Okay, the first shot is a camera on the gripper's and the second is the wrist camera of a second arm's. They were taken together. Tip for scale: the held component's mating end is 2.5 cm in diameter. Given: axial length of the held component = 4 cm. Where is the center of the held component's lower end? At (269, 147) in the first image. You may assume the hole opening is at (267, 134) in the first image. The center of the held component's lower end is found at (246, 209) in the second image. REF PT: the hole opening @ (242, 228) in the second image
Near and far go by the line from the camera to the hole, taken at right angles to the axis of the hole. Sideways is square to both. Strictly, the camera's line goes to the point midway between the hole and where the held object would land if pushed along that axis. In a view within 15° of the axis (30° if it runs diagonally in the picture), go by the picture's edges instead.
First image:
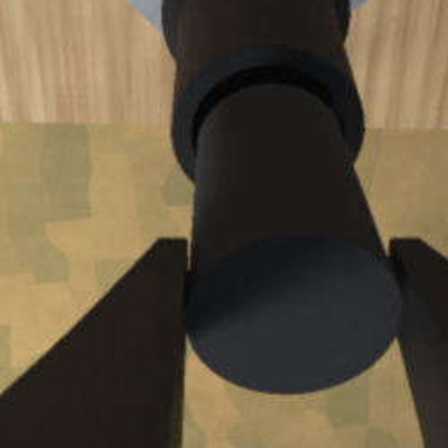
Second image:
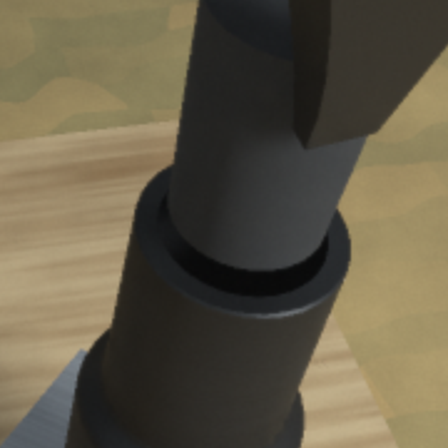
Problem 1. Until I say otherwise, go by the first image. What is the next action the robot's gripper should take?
It's lined up and straight, so slide it straight in.

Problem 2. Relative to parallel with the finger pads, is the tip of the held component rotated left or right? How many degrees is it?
1.2 deg left
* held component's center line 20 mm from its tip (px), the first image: (279, 221)
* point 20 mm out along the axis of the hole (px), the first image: (274, 205)
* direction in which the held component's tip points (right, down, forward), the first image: [-0.02, -0.54, 0.84]
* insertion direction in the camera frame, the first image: [0.00, -0.54, 0.84]
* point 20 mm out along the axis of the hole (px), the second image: (270, 136)
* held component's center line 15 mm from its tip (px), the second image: (267, 137)
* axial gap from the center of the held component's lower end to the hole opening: 4.5 mm
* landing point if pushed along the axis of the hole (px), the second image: (240, 229)
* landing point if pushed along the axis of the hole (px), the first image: (267, 133)

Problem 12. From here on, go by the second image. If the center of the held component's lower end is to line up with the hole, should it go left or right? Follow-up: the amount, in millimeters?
0.3 mm right
